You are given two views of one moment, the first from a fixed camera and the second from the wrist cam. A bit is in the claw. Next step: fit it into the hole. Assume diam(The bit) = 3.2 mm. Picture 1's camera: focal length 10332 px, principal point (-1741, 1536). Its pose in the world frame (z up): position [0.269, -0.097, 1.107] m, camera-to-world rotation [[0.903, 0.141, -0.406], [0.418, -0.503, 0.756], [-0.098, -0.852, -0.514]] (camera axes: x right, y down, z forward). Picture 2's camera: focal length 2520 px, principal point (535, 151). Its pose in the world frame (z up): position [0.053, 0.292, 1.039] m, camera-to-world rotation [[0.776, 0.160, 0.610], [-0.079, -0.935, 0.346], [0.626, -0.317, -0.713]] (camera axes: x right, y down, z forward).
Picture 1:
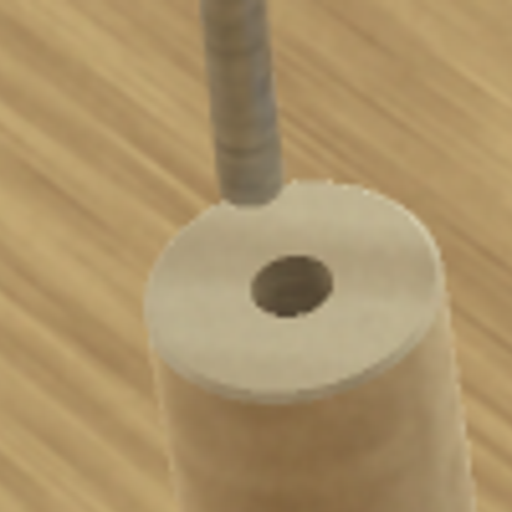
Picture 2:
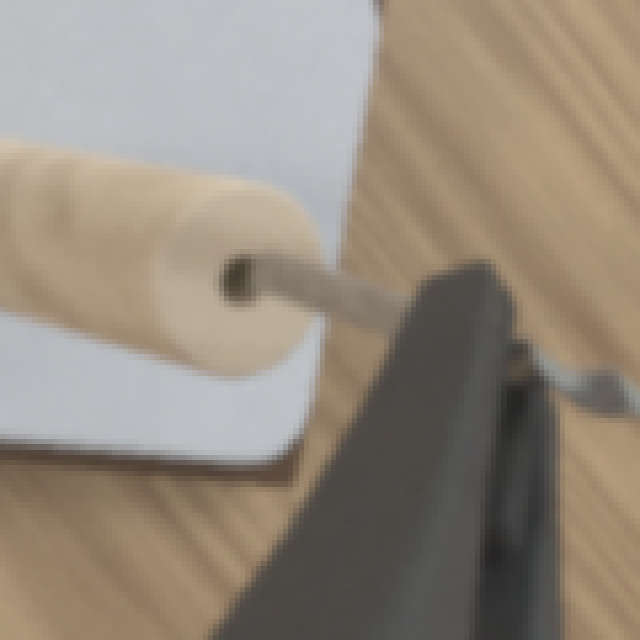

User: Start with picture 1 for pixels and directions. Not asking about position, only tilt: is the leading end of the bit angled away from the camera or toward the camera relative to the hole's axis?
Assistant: Away

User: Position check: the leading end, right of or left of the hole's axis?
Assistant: Left

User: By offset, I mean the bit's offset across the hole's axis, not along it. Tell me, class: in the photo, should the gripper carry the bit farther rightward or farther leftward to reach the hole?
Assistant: It should carry it farther rightward.

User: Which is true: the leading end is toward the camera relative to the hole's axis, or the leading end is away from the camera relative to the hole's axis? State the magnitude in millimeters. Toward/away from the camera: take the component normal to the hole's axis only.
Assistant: Away, 2 mm

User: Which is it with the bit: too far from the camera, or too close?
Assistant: Too far from the camera, 2 mm.
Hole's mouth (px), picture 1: (292, 286)
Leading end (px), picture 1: (251, 186)
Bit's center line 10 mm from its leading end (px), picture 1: (238, 54)
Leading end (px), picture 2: (266, 270)
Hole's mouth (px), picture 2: (243, 281)
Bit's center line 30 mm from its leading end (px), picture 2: (546, 370)
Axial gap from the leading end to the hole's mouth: 6 mm
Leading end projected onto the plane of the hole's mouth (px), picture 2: (226, 261)
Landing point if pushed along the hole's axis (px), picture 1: (263, 264)

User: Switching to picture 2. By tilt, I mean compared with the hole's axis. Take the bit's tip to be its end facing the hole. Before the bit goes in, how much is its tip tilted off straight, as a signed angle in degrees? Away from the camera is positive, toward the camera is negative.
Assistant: -4°

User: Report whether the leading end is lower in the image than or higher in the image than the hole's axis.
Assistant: Higher

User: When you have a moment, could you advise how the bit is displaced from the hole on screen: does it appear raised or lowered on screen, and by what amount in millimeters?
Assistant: Raised, 1 mm
